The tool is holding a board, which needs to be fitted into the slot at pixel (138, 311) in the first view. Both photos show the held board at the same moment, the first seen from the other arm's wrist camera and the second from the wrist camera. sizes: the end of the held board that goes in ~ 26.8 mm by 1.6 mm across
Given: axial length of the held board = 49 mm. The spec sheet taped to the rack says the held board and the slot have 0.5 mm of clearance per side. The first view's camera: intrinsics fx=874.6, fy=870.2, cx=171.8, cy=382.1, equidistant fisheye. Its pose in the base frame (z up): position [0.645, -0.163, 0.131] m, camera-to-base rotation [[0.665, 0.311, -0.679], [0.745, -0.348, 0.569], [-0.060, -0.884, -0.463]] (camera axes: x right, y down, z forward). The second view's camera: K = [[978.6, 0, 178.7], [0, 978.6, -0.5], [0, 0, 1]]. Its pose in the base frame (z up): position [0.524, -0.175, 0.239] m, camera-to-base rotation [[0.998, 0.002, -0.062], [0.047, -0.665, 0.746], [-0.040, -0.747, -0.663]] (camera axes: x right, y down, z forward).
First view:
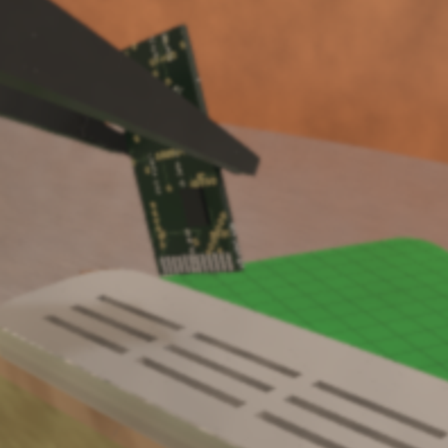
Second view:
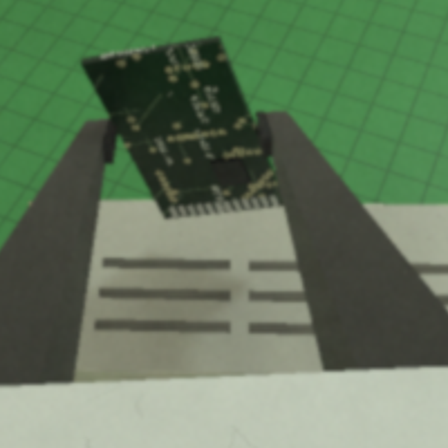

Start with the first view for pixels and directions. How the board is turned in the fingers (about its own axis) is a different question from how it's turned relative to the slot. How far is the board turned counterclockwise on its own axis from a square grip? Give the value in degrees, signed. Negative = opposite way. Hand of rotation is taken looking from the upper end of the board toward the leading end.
-8

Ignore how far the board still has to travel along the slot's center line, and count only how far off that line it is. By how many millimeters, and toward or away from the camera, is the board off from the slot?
5.2 mm toward the camera.

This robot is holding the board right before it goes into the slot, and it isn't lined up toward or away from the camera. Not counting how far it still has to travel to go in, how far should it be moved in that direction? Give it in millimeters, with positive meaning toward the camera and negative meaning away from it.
-5.2 mm

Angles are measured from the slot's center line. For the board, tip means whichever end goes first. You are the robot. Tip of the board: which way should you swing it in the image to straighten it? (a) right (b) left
b

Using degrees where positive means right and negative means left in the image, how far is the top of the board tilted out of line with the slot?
-10°

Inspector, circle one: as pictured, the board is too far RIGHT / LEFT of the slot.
Right

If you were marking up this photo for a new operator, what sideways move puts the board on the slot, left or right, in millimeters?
Left, 13.4 mm

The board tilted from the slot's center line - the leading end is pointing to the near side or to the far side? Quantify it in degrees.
Near side, 13°

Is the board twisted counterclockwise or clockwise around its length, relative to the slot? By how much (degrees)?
Clockwise, 3°

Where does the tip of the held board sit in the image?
(199, 273)

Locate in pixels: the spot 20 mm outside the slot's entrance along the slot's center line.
(130, 223)

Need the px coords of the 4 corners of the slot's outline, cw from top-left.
(94, 298), (103, 294), (186, 327), (176, 331)

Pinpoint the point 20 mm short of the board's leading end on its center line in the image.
(176, 178)

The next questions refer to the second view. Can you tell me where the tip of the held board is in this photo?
(224, 210)

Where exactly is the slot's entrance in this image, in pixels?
(166, 264)

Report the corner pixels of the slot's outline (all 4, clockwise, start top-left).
(102, 257), (231, 260), (231, 270), (101, 267)

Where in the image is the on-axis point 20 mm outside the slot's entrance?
(161, 207)

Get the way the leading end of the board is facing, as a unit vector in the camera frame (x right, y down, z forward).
[0.31, 0.73, 0.61]

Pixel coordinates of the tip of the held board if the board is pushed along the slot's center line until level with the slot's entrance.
(225, 237)

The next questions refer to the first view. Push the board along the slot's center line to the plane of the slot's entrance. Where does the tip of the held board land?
(201, 317)

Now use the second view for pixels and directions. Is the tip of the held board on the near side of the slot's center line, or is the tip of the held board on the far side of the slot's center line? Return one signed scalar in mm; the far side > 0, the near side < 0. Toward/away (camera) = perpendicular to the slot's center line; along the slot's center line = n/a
5.9

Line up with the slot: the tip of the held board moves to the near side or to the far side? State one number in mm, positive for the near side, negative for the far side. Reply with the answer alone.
5.9
